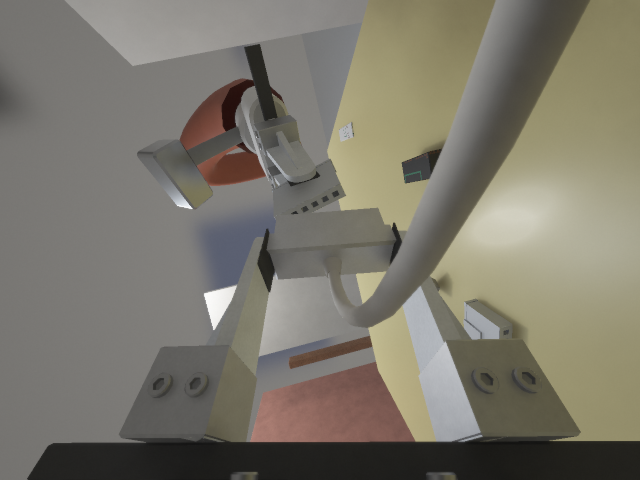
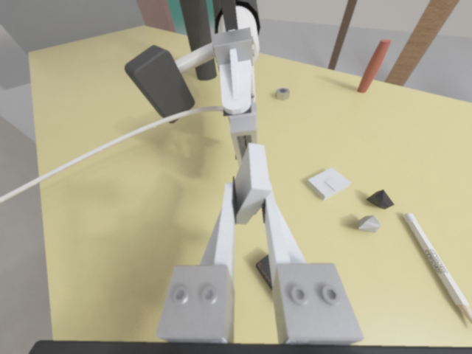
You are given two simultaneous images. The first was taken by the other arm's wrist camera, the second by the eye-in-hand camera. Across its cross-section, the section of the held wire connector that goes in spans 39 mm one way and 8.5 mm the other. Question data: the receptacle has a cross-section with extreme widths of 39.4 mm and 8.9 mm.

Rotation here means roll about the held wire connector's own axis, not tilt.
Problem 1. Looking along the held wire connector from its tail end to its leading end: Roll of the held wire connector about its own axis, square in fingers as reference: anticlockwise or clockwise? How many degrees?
18° clockwise
